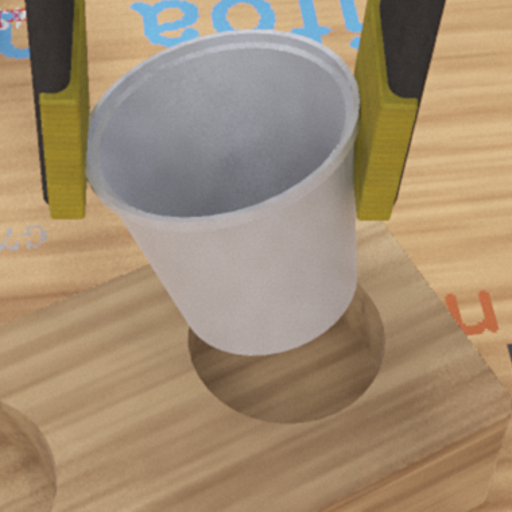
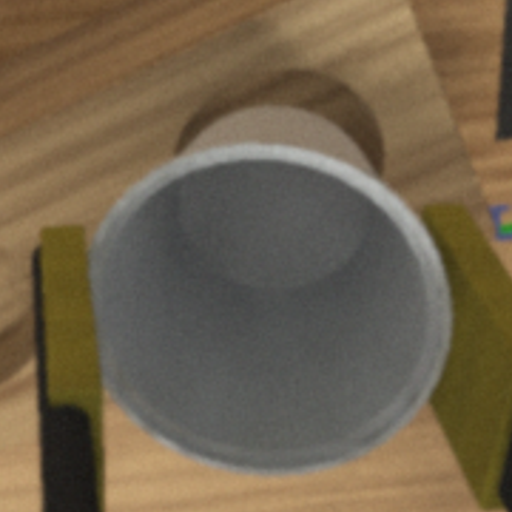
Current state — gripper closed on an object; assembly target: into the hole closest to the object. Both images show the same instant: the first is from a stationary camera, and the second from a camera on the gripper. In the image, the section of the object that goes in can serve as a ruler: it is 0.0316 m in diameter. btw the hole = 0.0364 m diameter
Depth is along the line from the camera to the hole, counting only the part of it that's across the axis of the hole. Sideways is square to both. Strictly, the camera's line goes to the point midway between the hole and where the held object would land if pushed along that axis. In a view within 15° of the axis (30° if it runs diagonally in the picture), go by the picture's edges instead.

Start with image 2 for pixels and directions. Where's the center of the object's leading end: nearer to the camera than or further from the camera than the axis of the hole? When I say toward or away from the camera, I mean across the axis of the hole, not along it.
Nearer

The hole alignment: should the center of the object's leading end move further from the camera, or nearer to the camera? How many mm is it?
2.7 mm further

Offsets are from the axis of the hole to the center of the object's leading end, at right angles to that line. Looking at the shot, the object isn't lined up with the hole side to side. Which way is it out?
Left

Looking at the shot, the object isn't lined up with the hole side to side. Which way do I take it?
Right

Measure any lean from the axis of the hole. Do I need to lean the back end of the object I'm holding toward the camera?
No.

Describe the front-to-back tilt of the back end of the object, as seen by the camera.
Leaning toward the camera

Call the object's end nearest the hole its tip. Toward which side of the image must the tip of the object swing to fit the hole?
Left

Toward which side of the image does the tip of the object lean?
Right
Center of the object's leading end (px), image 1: (269, 285)
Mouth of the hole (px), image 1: (286, 336)
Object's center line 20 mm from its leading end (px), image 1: (244, 206)
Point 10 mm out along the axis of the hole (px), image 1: (288, 305)
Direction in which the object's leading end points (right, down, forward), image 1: [0.19, 0.73, 0.66]
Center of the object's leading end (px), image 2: (273, 202)
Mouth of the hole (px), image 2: (278, 167)
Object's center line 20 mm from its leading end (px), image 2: (266, 254)
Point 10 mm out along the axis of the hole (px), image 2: (289, 196)
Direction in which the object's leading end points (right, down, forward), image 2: [0.18, -0.34, 0.92]
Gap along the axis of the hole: 14.3 mm
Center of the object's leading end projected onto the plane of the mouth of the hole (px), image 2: (258, 160)
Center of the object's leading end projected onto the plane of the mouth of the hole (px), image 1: (267, 329)

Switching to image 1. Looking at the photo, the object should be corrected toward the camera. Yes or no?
Yes

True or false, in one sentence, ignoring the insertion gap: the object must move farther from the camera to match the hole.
False, it must not move farther from the camera.
